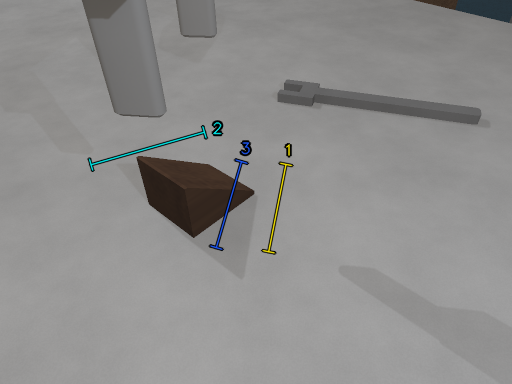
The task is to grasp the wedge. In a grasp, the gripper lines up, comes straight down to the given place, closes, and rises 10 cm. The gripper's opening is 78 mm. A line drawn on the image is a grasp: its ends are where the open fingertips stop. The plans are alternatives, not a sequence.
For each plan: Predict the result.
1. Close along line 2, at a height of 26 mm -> The fingers miss it, and close on air.
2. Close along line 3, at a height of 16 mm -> It slips out of the fingers as they lift.
